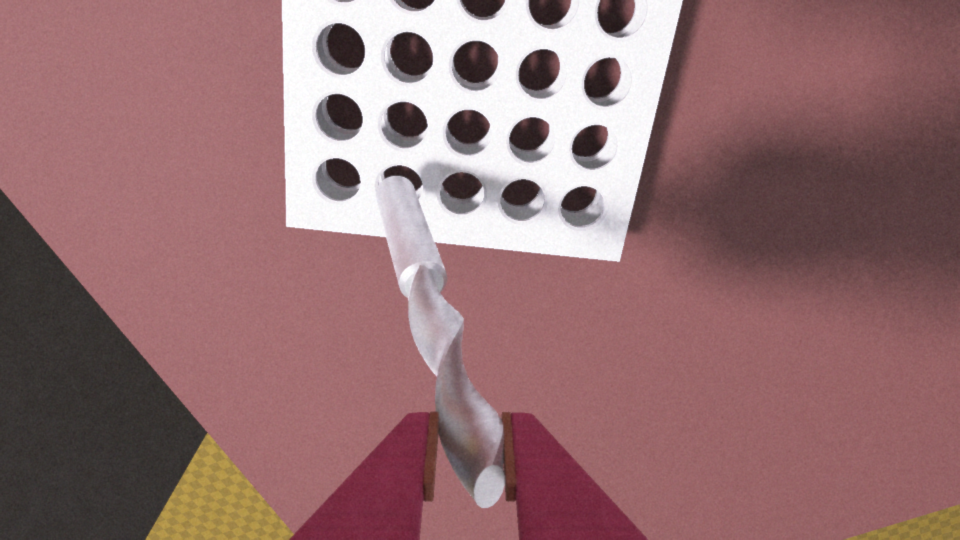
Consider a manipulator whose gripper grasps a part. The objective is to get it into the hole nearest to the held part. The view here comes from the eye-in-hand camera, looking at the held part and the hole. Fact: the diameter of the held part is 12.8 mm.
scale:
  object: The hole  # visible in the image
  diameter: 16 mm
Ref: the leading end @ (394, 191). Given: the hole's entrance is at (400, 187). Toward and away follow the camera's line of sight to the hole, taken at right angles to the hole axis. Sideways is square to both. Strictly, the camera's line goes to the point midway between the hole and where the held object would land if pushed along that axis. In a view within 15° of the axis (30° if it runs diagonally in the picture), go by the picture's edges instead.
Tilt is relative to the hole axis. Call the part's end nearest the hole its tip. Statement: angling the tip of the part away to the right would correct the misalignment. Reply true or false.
true
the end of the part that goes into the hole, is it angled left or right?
left
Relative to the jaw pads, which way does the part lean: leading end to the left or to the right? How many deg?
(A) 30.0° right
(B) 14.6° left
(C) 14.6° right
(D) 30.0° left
B
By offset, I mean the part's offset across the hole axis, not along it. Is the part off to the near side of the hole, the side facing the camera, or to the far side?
near
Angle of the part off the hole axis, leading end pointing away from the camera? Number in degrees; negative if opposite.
-4.4
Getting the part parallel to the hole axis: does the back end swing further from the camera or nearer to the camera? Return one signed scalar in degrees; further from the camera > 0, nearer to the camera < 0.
-4.4
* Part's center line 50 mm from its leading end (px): (423, 282)
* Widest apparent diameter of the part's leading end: 32 px
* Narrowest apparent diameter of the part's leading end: 28 px
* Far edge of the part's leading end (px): (389, 205)
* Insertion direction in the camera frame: [-0.01, -0.44, 0.90]
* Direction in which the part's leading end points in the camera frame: [-0.26, -0.57, 0.78]
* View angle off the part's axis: 29.4°
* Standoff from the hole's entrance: 18 mm
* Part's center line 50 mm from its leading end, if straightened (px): (371, 255)
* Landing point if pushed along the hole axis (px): (400, 175)
